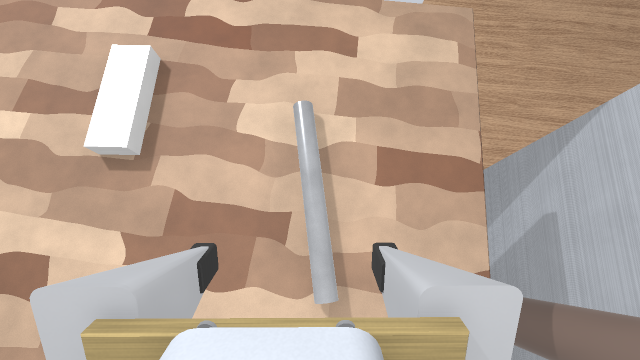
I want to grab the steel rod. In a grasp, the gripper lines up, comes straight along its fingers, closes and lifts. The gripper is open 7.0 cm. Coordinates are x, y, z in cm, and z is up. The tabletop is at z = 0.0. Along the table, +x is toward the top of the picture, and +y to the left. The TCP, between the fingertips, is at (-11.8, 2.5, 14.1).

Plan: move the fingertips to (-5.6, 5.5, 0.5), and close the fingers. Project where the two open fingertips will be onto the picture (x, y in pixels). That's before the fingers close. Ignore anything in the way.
(241, 193) and (312, 193)

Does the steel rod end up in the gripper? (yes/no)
no
